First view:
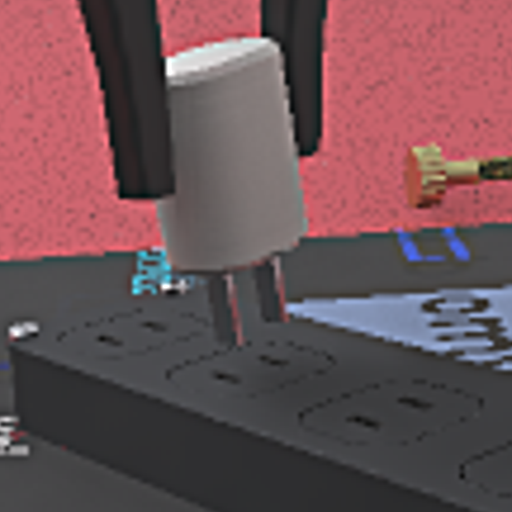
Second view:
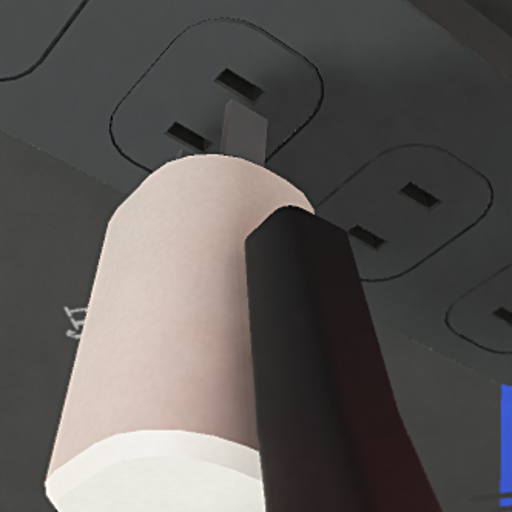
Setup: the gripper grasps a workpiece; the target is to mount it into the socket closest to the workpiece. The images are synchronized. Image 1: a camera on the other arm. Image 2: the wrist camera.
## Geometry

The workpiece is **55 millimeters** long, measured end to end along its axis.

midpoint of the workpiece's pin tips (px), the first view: (253, 333)
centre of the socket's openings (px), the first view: (249, 368)
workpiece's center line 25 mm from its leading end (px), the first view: (231, 212)
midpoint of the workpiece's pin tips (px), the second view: (221, 135)
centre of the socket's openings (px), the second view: (214, 113)
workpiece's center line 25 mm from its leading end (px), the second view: (203, 272)
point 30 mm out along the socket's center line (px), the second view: (221, 261)
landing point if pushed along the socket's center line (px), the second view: (219, 106)
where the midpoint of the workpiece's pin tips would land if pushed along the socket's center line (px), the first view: (254, 366)

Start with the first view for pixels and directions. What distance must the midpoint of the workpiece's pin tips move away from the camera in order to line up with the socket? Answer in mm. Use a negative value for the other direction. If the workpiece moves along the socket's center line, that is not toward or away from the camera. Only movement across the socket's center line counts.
-1

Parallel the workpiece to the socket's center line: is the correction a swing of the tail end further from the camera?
yes

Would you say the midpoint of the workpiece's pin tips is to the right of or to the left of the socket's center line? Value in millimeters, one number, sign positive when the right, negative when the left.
1

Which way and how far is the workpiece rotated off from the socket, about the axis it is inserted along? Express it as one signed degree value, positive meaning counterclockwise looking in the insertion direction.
+3°

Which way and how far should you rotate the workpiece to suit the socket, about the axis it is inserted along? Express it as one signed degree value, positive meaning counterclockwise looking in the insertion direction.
-3°
